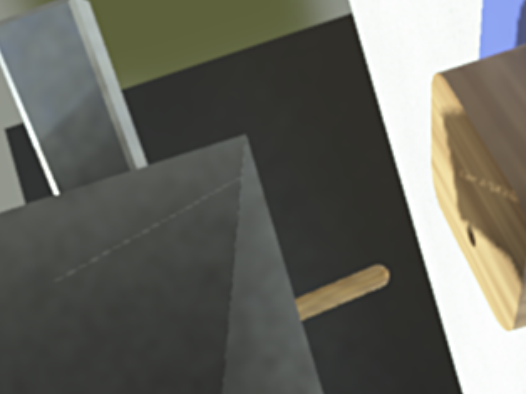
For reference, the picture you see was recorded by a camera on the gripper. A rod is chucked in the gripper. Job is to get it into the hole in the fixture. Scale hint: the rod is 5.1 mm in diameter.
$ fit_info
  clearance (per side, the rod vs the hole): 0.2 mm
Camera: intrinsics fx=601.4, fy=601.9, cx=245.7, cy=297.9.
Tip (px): (387, 272)
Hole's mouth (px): (471, 235)
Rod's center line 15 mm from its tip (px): (330, 296)
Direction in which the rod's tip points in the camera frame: [0.92, -0.39, 0.03]
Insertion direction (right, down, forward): [0.96, -0.27, -0.11]
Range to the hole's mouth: 15.1 cm
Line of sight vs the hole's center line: 75.0 deg
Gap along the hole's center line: 20.3 mm
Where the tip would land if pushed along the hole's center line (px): (470, 248)
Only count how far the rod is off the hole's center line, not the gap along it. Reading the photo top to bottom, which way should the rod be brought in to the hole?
Toward the top
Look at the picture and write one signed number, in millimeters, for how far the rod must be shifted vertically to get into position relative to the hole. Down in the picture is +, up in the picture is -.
-2.8 mm
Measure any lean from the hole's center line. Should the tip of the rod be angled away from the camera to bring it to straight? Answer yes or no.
no
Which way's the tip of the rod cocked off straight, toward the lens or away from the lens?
Away
